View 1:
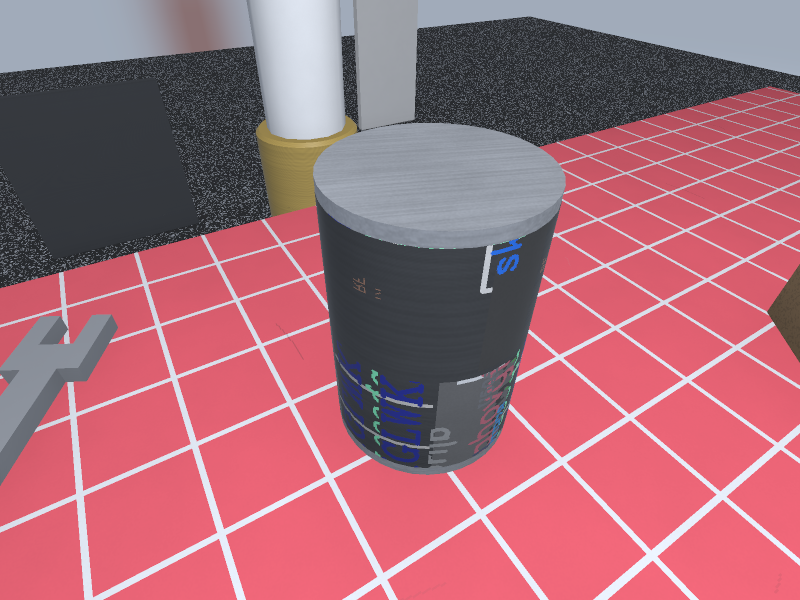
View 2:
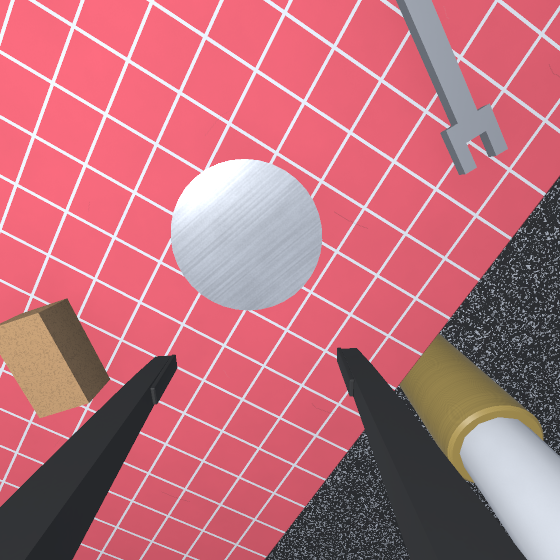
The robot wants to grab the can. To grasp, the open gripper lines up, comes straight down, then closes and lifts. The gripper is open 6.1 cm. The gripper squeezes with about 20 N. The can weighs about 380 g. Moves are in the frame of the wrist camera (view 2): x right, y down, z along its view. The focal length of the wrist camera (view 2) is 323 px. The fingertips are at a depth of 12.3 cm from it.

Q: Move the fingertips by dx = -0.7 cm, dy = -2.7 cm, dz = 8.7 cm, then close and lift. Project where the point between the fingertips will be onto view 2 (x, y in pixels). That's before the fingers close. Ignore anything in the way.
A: (255, 284)

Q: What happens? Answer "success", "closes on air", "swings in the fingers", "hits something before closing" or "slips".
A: slips
